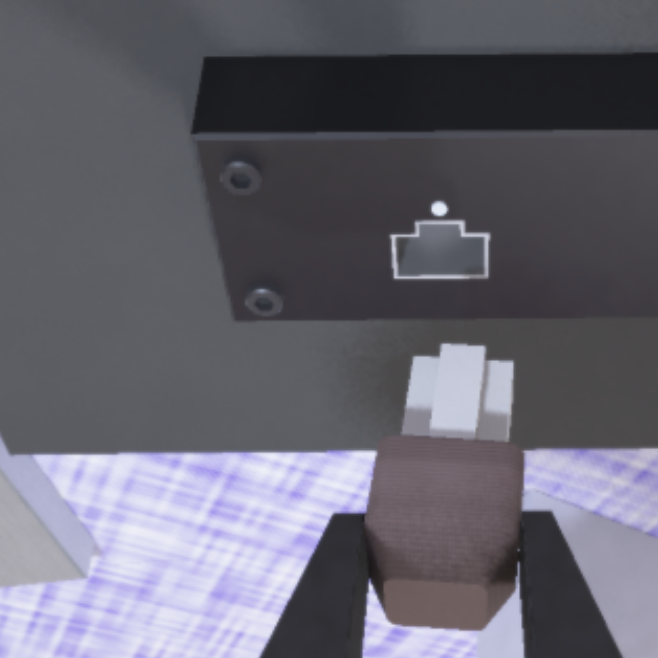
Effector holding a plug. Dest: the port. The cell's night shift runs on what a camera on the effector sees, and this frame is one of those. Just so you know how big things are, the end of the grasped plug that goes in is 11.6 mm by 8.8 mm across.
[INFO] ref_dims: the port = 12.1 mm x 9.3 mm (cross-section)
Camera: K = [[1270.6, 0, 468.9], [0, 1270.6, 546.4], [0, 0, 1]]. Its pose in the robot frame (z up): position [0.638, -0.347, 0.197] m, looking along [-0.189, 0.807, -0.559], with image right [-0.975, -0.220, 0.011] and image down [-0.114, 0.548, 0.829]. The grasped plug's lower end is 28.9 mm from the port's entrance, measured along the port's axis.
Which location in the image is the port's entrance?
[440, 256]

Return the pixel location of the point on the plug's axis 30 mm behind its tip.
[438, 584]

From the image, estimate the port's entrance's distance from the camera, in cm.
17.7 cm

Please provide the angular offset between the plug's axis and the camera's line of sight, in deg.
45.8°

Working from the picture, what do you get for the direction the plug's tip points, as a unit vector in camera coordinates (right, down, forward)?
[0.09, -0.80, 0.60]

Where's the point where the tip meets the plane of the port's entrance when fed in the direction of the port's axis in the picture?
[461, 210]

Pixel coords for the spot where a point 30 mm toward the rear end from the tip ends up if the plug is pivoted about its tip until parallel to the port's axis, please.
[466, 593]

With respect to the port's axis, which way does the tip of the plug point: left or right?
right

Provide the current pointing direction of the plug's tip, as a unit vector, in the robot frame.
[-0.11, 0.03, -0.99]

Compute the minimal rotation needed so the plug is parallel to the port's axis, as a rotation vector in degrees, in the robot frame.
[-1, -6, 0]

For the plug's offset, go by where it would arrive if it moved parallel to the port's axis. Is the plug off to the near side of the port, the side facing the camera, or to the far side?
near

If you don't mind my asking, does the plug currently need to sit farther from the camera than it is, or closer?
farther

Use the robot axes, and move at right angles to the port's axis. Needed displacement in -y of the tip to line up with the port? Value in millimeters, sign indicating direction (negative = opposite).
-8

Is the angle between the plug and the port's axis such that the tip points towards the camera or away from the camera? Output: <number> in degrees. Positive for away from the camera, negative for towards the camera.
+2.7

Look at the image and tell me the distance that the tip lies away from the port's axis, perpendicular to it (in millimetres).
9 mm
